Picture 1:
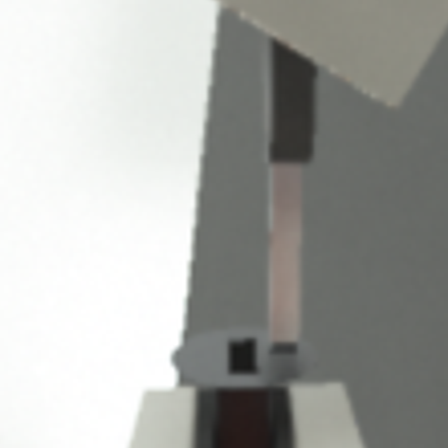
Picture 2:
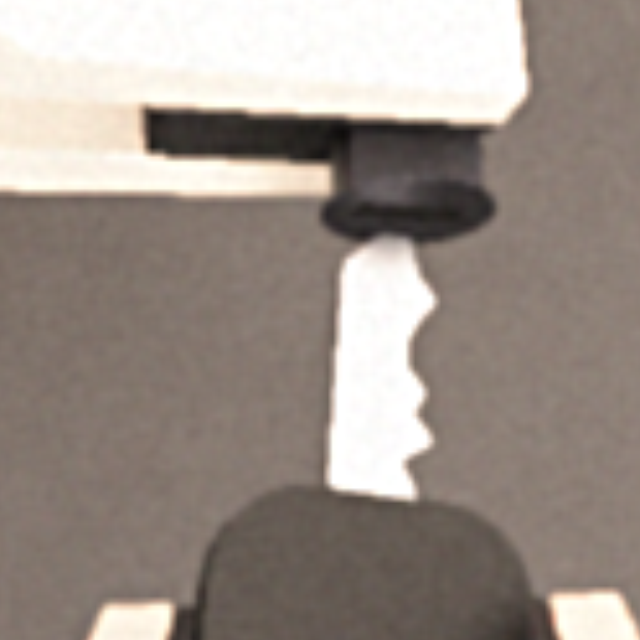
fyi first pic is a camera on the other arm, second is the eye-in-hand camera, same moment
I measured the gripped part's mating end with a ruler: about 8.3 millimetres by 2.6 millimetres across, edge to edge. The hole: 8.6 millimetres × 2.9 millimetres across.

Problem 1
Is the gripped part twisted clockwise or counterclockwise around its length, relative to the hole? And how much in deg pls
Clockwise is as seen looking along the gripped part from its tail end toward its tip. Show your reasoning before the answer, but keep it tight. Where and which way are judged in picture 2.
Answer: Across its tip, its midline runs from (376, 239) to (405, 244)
Matched to the hole, that would run from (376, 239) to (405, 244)
So it's rolled about 0°
Answer: 0°
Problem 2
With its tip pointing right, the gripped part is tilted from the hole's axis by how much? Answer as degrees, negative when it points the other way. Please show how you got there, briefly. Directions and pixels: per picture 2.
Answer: Tip at (391, 242)
30 mm back along its center line: (369, 599)
If it were straight, that would be at (410, 600)
The difference has a component of 41.1 px left
At about 12.57 px/mm, that's 41.1 / 12.57 = 3.3 mm
Its tail end leans asin(3.3 / 30) = 6° that way, so its tip points right
Answer: +6
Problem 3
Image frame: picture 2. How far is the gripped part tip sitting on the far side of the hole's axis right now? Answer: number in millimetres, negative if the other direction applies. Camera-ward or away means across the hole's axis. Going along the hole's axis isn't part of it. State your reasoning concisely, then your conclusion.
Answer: Picture 2: tip at (391, 242), hole at (408, 212)
Picture 1: tip at (282, 347), hole at (242, 357)
Let g be the gap along the axis, d the offset away from picture 2's camera, and s the offset to the right in picture 2
s ≈ -1.5 mm
In picture 2 it looks 2.3 mm out along the axis: 0.93 g + 0.37 d = 2.3
In picture 1 it looks 3.9 mm across the axis (right is positive): 0.94 d - 0.33 s = 3.9
Solving: g = 1.0 mm, d = 3.6 mm
Answer: +3.6
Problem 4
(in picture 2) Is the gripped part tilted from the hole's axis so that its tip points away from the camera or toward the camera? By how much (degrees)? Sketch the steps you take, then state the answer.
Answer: If it were straight, the gripped part would be seen about 69° from end-on
It's seen about 68° from end-on
Its tail end leans 69 - 68 = 1° toward the camera, so its tip points away from the camera
Answer: 1° away
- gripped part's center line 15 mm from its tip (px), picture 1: (284, 203)
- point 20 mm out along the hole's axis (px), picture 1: (237, 155)
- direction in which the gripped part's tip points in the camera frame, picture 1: [-0.02, 0.85, 0.53]
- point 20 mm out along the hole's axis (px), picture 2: (421, 453)
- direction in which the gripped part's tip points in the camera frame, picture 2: [0.06, -0.98, 0.17]
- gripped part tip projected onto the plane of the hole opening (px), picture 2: (390, 230)
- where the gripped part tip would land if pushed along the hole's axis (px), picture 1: (282, 357)
